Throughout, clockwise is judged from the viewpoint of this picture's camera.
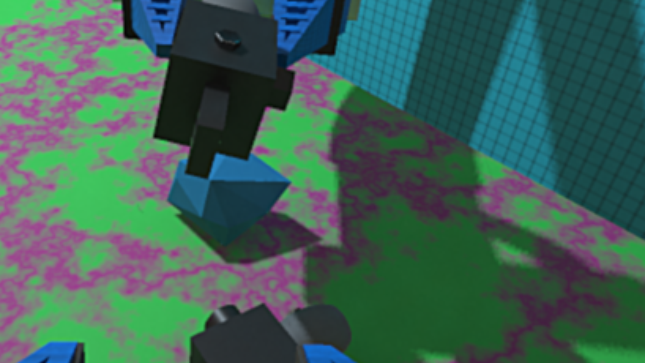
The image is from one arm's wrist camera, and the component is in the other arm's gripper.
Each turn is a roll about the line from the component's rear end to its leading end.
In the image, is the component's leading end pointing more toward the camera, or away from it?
Toward
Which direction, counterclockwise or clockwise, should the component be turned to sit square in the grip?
Counterclockwise
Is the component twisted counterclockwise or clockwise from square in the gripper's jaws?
Clockwise
